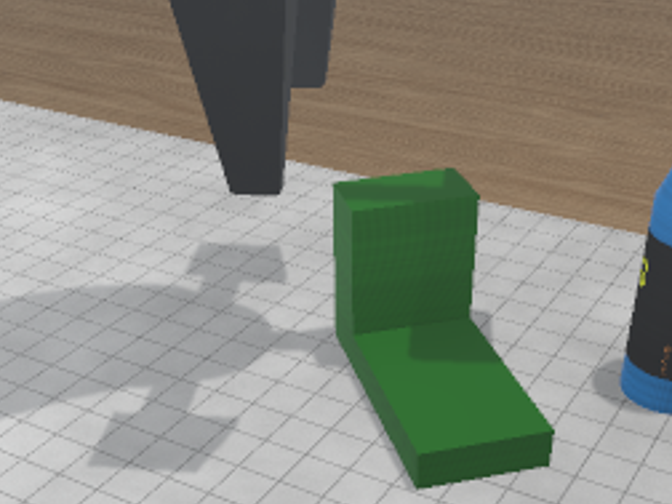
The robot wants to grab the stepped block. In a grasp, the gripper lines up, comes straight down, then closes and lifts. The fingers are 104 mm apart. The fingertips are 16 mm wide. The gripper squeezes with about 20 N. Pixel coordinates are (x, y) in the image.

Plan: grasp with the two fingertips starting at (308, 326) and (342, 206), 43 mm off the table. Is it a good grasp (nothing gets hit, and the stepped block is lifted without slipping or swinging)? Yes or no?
No
